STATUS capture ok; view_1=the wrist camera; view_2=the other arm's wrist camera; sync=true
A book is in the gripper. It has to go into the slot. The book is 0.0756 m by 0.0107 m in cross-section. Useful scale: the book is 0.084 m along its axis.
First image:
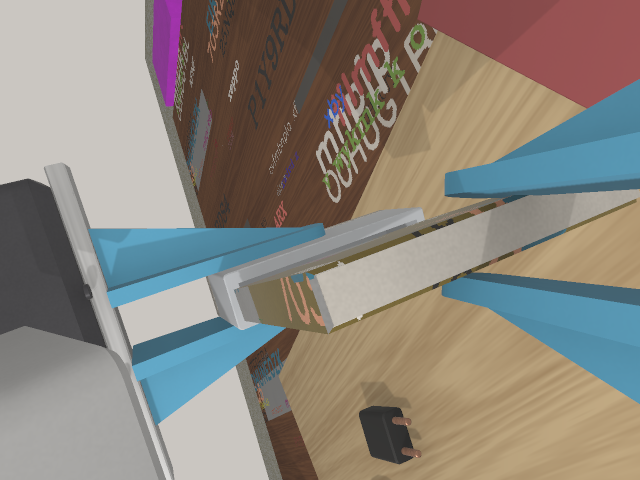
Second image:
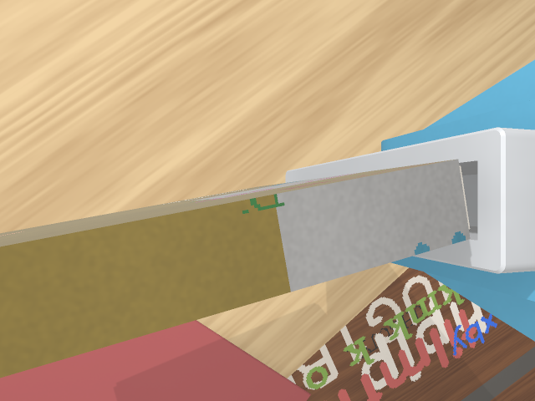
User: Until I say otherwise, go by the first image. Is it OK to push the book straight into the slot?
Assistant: Not yet. Tilt the book's back end 7.4 deg down in the image and 8.5 deg away from the camera, pivoting on its leading end. Move the book 0.001 m up in the image and 0.003 m away from the camera. Then guide it straight in.
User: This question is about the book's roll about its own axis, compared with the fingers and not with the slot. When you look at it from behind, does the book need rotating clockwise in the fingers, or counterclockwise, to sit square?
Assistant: clockwise
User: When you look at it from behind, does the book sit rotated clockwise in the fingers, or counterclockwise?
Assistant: counterclockwise
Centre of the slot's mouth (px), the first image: [339, 263]
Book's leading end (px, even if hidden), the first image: [340, 266]
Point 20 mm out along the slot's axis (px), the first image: [368, 266]
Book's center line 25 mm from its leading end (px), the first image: [369, 260]
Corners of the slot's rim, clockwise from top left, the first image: [238, 283], [416, 219], [423, 246], [248, 315]
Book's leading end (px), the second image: [326, 201]
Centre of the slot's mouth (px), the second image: [346, 200]
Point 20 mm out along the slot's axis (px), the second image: [265, 200]
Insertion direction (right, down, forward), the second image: [0.95, 0.00, 0.30]
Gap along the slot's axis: 0.007 m
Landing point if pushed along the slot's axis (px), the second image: [354, 201]
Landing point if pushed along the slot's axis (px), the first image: [331, 265]
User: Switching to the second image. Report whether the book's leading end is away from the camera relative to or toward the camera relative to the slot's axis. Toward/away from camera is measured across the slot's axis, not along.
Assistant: Toward
